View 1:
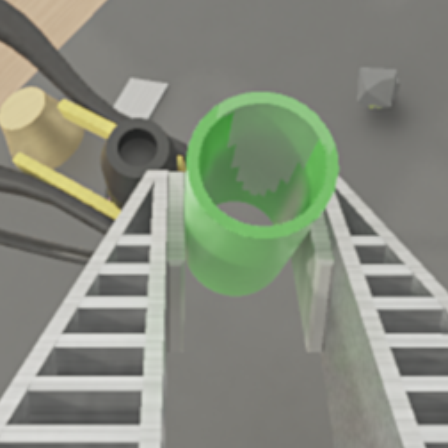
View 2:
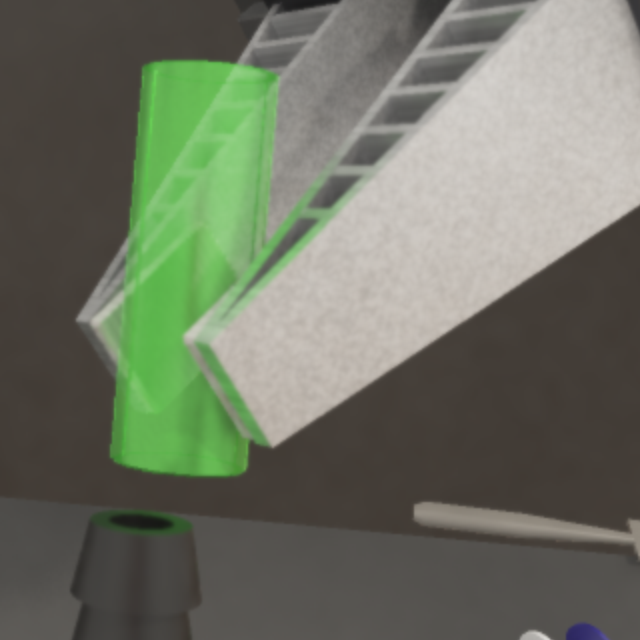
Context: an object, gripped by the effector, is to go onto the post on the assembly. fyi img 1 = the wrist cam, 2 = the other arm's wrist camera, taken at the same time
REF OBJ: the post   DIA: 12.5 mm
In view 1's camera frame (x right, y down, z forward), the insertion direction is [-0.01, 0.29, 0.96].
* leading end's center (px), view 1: (234, 244)
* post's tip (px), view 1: (137, 147)
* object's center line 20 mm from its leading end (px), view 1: (245, 214)
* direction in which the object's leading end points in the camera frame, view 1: [-0.01, 0.28, 0.96]
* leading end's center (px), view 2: (178, 463)
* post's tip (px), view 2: (141, 521)
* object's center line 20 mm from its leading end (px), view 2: (193, 285)
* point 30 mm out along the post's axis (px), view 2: (164, 204)
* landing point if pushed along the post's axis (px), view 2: (176, 480)
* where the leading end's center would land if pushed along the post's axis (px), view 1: (234, 246)
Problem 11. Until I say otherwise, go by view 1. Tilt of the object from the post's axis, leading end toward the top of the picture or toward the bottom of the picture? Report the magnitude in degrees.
up, 1°
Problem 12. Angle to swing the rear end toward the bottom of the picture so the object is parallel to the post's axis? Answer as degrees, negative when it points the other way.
-1
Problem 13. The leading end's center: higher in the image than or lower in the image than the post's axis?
lower
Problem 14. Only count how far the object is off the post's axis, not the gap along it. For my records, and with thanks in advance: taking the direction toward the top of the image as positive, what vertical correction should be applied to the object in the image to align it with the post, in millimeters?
+15 mm
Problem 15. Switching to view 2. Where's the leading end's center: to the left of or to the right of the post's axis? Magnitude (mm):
right, 3 mm
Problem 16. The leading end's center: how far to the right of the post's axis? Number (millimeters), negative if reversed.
3
